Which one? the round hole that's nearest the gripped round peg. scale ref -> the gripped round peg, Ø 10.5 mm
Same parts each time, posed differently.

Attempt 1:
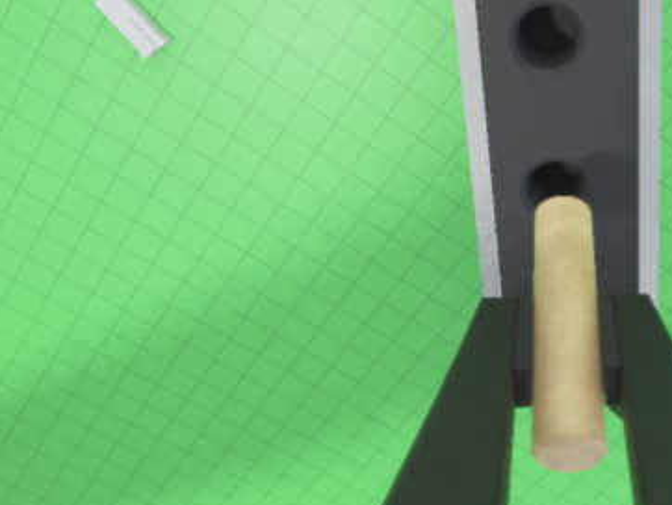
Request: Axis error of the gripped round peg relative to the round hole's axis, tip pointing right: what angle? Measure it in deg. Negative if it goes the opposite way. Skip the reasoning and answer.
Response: 0
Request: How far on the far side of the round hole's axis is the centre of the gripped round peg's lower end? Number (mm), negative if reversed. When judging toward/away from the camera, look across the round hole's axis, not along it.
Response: -1.2
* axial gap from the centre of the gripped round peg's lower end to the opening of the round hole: 12.9 mm

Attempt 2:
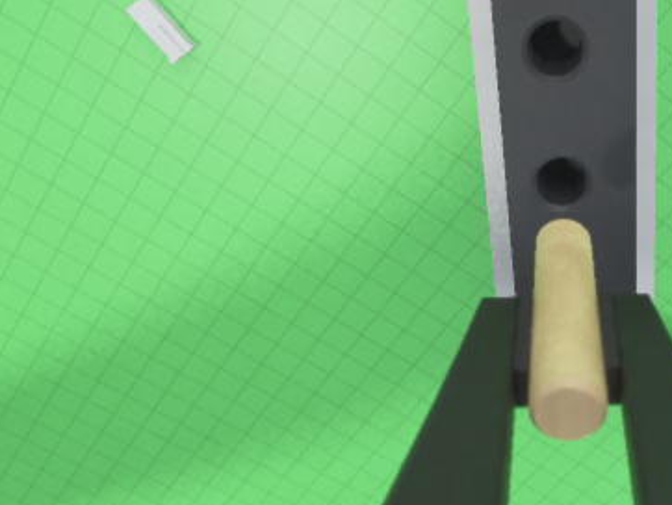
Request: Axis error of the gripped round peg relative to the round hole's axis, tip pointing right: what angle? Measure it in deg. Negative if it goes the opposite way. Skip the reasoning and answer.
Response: 0
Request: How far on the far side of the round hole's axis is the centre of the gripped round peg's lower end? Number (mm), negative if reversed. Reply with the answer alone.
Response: 0.0
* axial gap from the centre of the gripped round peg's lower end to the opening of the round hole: 27.6 mm

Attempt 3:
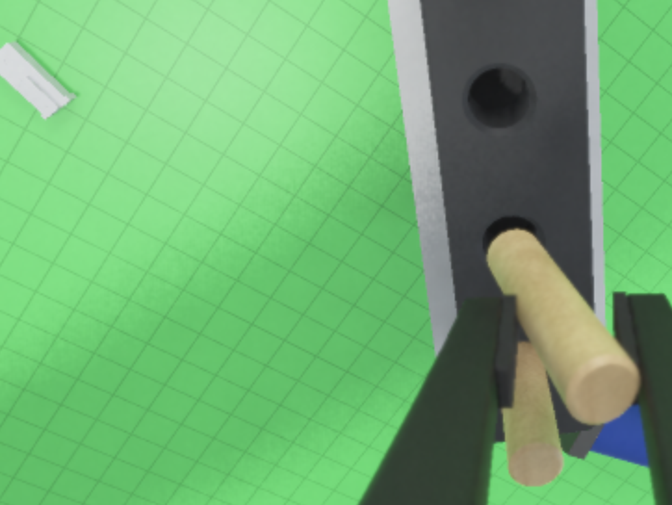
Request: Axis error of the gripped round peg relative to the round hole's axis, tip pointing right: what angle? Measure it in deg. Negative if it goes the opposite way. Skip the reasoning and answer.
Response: -11
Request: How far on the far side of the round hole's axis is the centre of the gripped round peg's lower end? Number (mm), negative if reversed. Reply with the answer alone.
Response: -3.7
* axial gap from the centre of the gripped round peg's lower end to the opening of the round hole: 11.1 mm
